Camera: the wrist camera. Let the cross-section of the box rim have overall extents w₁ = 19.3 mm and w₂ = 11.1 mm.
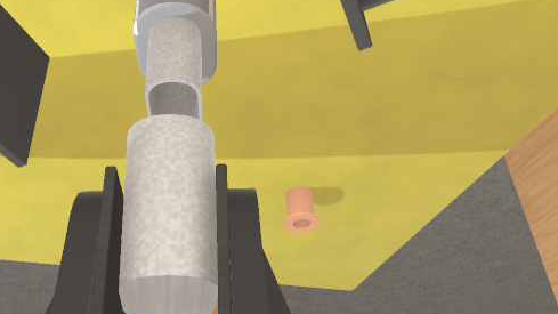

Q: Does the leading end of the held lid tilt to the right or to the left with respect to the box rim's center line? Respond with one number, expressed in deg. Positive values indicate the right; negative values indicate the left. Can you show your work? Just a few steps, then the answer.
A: Leading end at (171, 150)
20 mm back along its center line: (169, 254)
If it were straight, that would be at (167, 251)
The difference has a component of 1.9 px to the right
At about 6.18 px/mm, that's 1.9 / 6.18 = 0.3 mm
Its tail end leans asin(0.3 / 20) = 1° that way, so its leading end points to the left
=> -1

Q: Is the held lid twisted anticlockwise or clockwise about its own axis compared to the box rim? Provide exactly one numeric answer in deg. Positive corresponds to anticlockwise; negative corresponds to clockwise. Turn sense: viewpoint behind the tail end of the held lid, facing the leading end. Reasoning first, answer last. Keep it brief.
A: Across its leading end, its midline runs from (129, 150) to (212, 151)
Matched to the box rim, that would run from (129, 151) to (212, 149)
So it's rolled about 4° clockwise
=> -4

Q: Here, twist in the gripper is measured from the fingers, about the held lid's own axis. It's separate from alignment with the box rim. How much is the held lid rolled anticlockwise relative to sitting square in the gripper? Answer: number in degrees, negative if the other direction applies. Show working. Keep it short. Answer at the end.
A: Across its leading end, its midline runs from (129, 150) to (212, 151)
Square in the fingers, that would run from (129, 151) to (212, 149)
So it's rolled about 4° clockwise
=> -4

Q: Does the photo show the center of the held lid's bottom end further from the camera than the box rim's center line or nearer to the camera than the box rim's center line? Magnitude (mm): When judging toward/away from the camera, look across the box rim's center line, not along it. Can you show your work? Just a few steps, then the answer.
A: Leading end at (171, 150), box rim at (174, 111)
Gap along the axis ≈ 15.0 mm
Pushed straight on, it lands at (172, 88)
Its miss has a component of 22.1 px nearer to the camera
Scale that way ≈ 3.33 px/mm
Offset = 22.1 / 3.33 = 6.6 mm
=> 6.6 mm nearer
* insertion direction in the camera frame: [-0.01, -0.83, 0.56]
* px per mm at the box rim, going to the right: 4.9
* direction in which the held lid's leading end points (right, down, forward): [-0.02, -0.87, 0.49]
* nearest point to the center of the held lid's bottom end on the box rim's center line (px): (172, 171)
